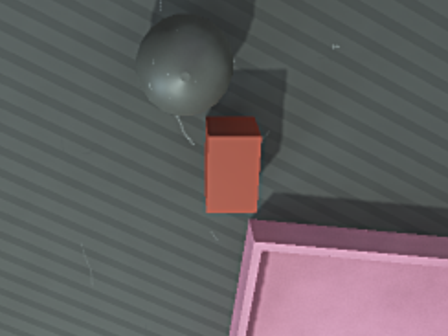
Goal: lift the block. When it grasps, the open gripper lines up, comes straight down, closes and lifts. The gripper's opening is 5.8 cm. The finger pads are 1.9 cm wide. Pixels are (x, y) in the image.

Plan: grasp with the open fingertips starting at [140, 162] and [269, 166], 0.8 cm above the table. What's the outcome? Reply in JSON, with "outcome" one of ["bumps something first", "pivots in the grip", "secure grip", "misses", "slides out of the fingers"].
{"outcome": "secure grip"}
